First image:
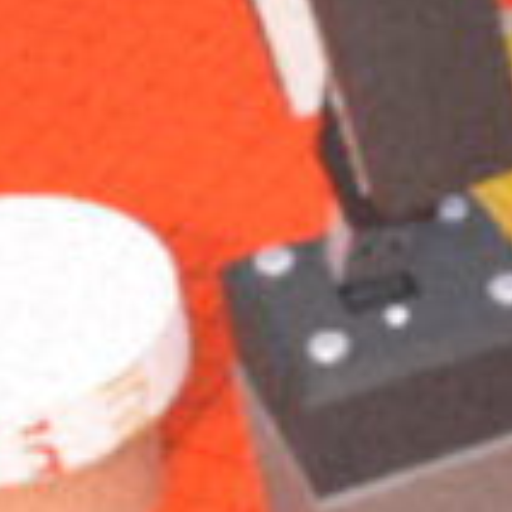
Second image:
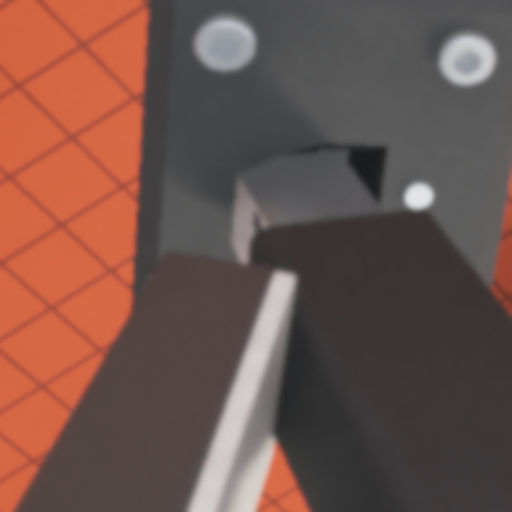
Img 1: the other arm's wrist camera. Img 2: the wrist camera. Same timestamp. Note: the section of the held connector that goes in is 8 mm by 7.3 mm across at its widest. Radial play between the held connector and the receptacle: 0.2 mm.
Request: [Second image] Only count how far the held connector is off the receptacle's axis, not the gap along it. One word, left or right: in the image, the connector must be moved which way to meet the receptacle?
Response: right
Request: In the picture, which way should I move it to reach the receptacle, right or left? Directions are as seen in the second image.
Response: right
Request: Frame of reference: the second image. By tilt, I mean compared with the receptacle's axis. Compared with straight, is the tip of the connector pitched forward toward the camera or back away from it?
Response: The tip is pitched back away from the camera.
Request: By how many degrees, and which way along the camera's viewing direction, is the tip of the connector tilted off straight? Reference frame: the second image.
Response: 7° away from the camera
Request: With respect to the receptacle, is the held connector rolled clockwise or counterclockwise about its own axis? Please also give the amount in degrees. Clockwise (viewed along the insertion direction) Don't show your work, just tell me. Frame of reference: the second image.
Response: clockwise, 1 deg
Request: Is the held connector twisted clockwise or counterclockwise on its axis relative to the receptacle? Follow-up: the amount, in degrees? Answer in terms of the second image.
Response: clockwise, 1 deg
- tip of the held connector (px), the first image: [362, 256]
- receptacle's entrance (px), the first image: [374, 284]
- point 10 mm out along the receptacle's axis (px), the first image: [364, 212]
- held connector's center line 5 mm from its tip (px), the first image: [367, 227]
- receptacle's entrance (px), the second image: [329, 191]
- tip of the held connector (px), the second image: [283, 202]
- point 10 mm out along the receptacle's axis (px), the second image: [330, 275]
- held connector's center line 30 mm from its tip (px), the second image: [435, 445]
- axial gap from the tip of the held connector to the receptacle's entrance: 1.7 mm
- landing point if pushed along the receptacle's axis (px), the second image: [284, 189]
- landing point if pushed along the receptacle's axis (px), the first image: [363, 268]
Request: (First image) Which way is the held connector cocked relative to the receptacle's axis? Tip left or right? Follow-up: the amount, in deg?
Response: left, 12 deg
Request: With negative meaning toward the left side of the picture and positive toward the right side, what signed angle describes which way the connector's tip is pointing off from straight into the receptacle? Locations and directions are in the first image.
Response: -12°
